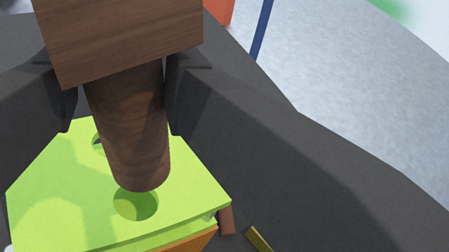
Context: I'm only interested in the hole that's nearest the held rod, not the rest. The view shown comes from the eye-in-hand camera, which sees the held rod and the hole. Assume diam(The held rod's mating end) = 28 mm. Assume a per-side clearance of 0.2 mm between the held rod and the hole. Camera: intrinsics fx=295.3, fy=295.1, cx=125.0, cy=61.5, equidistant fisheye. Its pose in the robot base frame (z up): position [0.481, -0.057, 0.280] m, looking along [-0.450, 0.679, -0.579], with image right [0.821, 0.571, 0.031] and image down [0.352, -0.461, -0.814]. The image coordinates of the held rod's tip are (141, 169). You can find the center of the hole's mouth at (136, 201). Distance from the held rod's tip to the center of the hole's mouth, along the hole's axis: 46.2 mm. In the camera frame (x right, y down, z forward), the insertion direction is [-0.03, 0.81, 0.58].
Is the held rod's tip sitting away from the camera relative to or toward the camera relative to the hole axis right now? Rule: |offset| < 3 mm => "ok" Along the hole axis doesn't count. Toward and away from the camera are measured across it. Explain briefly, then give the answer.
Leading end at (141, 169), hole at (136, 201)
Gap along the axis ≈ 46.2 mm
Pushed straight in, it lands at (135, 210)
Its miss has a component of 9.6 px toward the camera
Scale that way ≈ 1.42 px/mm
Offset = 9.6 / 1.42 = 6.8 mm
Answer: Toward
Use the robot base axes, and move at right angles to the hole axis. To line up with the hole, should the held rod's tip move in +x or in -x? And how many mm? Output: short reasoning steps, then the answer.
Move right ≈ -0.7 mm, along [0.89, 0.45, 0.00]
Move away from the camera ≈ 6.8 mm, along [-0.45, 0.89, 0.00]
x: -0.7 × 0.89 + 6.8 × -0.45 = -3.7 mm
Answer: -x, 3.7 mm
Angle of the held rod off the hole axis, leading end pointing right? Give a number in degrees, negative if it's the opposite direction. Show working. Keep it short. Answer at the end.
Leading end at (141, 169)
50 mm back along its center line: (126, 93)
If it were straight, that would be at (151, 91)
The difference has a component of 24.8 px left
At about 2.78 px/mm, that's 24.8 / 2.78 = 8.9 mm
Its top leans asin(8.9 / 50) = 10° that way, so its leading end points right
Answer: +10
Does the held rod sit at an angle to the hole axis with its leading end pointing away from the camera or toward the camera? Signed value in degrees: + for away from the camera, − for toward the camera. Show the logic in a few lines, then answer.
Leading end at (141, 169)
50 mm back along its center line: (126, 93)
If it were straight, that would be at (151, 91)
The difference has a component of 3.1 px toward the camera
At about 1.83 px/mm, that's 3.1 / 1.83 = 1.7 mm
Its top leans asin(1.7 / 50) = 2° that way, so its leading end points away from the camera
Answer: +2
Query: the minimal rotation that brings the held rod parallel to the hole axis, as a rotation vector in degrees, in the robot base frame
[-6, 8, 0]
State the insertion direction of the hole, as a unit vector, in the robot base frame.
[0.00, 0.00, -1.00]
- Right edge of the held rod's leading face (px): (166, 169)
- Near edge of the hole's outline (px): (133, 221)
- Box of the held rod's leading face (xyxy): [117, 149, 166, 190]
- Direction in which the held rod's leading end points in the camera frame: [0.15, 0.80, 0.58]
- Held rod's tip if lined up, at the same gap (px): (141, 158)
